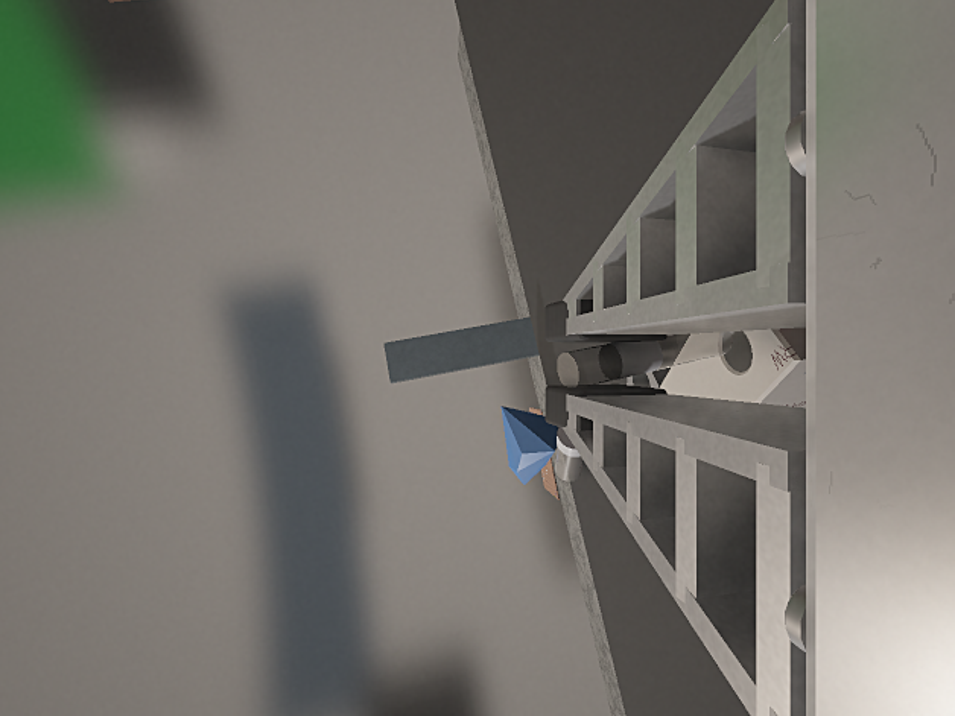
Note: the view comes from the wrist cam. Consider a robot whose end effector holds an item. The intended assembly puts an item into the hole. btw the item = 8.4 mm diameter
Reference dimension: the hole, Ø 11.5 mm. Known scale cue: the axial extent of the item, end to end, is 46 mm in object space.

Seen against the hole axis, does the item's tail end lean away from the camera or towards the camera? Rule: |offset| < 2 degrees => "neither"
towards
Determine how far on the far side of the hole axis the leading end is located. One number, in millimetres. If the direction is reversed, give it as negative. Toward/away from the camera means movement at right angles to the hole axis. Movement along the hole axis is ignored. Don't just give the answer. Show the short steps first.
Leading end at (719, 338), hole at (734, 350)
Gap along the axis ≈ 2.0 mm
Pushed straight in, it lands at (727, 337)
Its miss has a component of 4.1 px away from the camera
Scale that way ≈ 2.51 px/mm
Offset = 4.1 / 2.51 = 1.6 mm
=> 1.6
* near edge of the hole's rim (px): (749, 347)
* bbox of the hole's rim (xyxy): [719, 328, 750, 372]
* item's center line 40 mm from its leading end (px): (591, 366)
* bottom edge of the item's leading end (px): (723, 353)
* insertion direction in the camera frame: [0.98, -0.18, 0.11]
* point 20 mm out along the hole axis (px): (660, 364)
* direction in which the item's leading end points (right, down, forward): [0.91, -0.17, 0.37]
